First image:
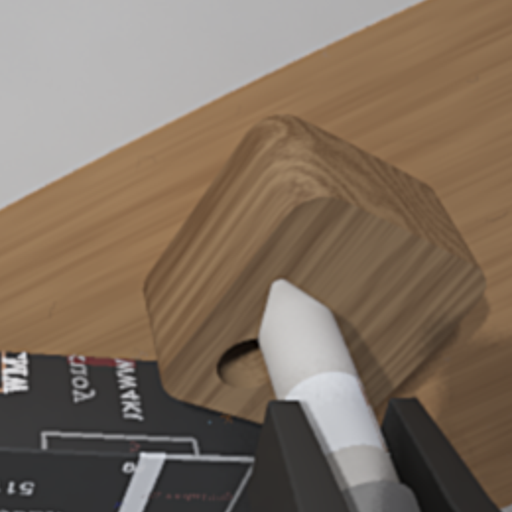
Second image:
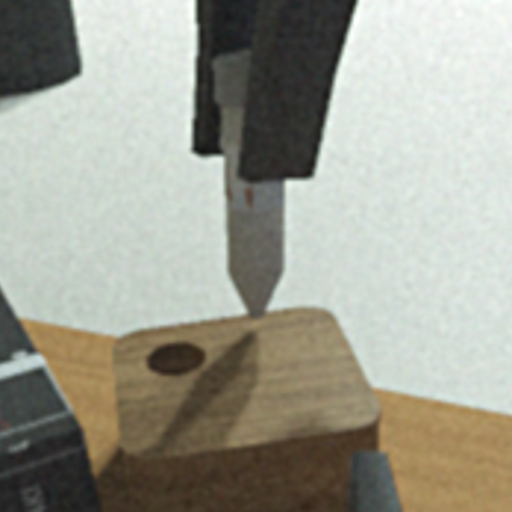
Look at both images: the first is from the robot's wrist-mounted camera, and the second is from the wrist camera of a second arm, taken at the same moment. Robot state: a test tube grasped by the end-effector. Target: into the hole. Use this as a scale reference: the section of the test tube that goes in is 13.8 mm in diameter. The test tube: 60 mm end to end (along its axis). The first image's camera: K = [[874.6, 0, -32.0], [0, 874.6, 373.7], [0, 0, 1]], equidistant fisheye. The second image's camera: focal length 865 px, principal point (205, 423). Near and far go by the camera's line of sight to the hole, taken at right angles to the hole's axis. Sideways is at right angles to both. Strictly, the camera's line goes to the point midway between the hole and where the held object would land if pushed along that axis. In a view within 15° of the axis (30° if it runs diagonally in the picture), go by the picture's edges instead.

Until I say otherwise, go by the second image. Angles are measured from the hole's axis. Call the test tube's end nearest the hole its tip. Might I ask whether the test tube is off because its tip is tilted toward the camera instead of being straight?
Yes
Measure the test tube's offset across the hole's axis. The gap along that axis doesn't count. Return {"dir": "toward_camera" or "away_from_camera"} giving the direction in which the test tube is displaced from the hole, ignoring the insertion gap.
{"dir": "away_from_camera"}
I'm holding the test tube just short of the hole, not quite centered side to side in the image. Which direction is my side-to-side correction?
Leftward.
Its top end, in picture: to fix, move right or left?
left
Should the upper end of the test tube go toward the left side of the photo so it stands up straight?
Yes
